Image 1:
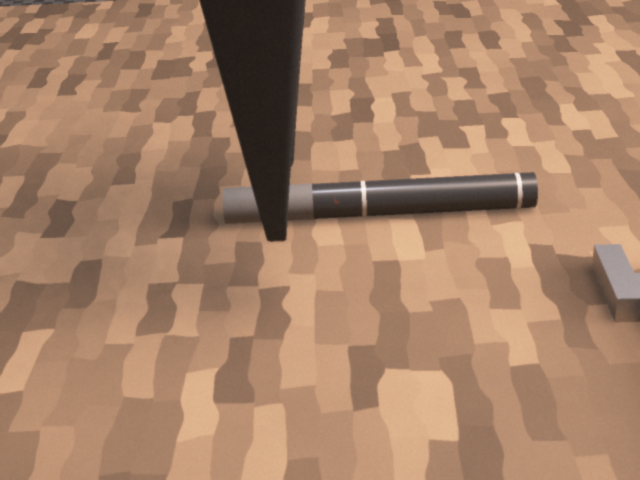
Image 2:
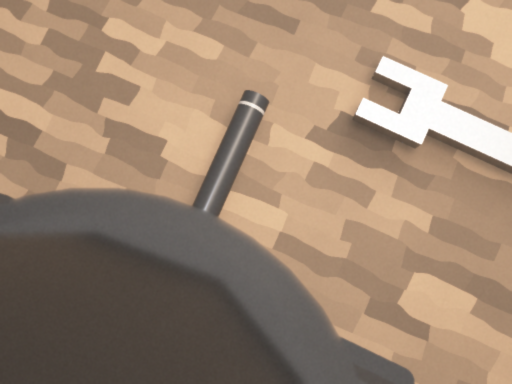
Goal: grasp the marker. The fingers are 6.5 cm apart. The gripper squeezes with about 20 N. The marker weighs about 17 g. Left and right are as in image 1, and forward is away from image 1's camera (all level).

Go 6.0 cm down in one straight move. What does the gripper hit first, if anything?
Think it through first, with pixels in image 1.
Path of the gripper's tip: (281, 200) to (290, 319)
Height above the table: 2.5 cm to -3.5 cm
After 0.9 cm, a finger hits the marker at (292, 185).
Answer: The marker
